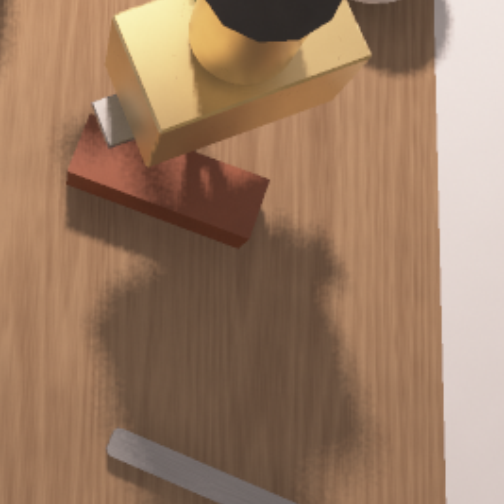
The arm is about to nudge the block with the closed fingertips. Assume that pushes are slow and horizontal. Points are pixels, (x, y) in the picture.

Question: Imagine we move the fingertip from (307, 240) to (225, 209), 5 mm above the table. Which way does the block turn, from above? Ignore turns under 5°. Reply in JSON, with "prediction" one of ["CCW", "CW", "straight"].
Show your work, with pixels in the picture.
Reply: In the picture, it goes mostly left.
The center of mass is at (165, 182). Projected to the push's height, it's at (163, 186).
The push's line passes through the center of mass.
Pushing left, through the center of mass, slides it with almost no turn.
Answer: {"prediction": "straight"}
